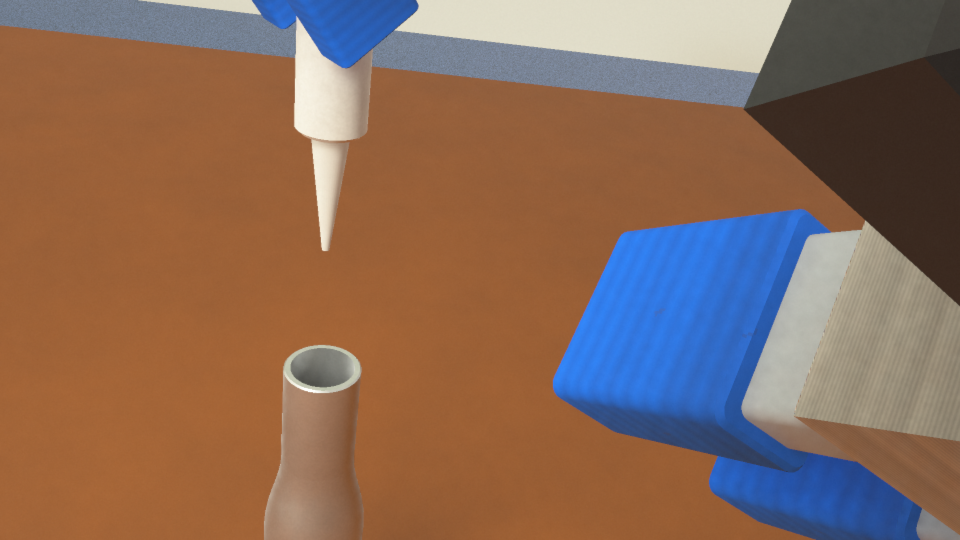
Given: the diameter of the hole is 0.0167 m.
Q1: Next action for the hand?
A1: It's lined up and straight, so guide it straight in.
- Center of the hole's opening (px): (322, 367)
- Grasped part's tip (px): (325, 249)
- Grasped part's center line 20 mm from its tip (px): (329, 172)
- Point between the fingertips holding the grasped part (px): (337, 13)
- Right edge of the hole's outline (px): (354, 367)
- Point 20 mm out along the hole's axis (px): (326, 303)
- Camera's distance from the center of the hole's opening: 21.7 cm
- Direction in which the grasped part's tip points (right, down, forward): [-0.13, 0.86, 0.50]
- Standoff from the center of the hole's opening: 36.2 mm
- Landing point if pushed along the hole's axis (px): (319, 369)
